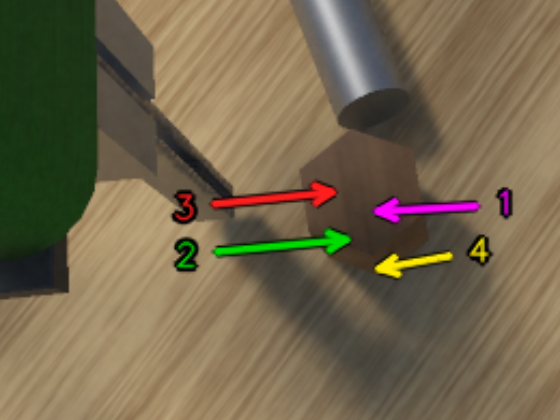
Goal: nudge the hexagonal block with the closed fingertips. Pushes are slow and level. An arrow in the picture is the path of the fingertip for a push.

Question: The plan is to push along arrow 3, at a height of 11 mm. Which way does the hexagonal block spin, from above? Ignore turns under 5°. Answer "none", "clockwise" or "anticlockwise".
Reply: clockwise
